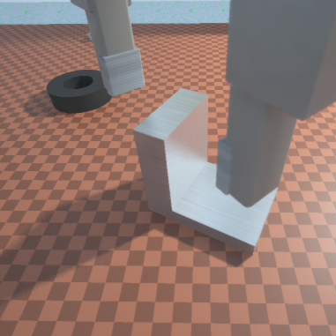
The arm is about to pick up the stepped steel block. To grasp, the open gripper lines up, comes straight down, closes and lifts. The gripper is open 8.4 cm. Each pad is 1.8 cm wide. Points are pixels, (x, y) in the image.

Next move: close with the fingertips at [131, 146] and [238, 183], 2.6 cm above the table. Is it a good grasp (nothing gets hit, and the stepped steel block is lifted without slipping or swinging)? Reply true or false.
true
